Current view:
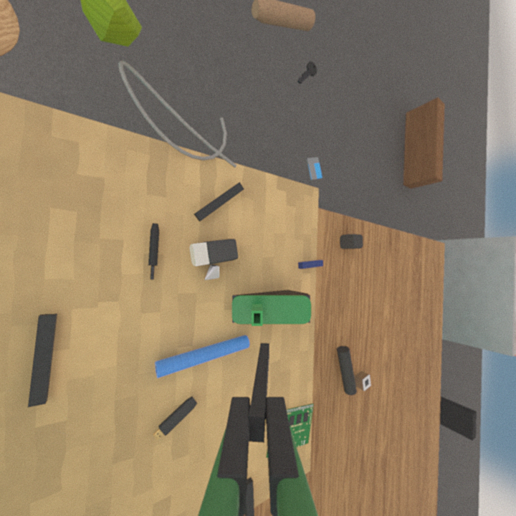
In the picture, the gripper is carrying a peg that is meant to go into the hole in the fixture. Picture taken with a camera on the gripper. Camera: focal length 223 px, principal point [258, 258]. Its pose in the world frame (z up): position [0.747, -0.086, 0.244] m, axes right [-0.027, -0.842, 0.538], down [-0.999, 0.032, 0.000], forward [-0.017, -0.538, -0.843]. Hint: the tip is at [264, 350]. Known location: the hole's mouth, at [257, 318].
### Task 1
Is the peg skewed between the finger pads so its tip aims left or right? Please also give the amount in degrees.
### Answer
5° right
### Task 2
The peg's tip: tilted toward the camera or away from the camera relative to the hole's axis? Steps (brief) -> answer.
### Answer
Tip at [264, 350]
50 mm back along its center line: [259, 396]
If it were straight, that would be at [268, 393]
The difference has a component of 3.1 px away from the camera
At about 2.11 px/mm, that's 3.1 / 2.11 = 1.5 mm
Its tail end leans asin(1.5 / 50) = 2° that way, so its tip points toward the camera
Final answer: toward
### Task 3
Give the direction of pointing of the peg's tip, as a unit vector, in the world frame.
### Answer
[0.01, -0.60, -0.80]
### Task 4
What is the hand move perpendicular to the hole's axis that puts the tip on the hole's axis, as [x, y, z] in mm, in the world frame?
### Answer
[1.9, 4.7, -3.1]
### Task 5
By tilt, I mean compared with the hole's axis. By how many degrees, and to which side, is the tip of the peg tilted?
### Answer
5° to the right
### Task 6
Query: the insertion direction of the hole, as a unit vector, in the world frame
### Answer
[-0.02, -0.54, -0.84]
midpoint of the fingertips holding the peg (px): [257, 409]
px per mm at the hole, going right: 1.0
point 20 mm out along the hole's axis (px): [257, 324]
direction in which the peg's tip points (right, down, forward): [0.08, -0.03, 1.00]
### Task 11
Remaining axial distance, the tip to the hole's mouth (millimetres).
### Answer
Hard to tell at this size: probably 72 to 97 mm. A closer look would help.
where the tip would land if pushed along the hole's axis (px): [262, 320]
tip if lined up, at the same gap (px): [256, 347]
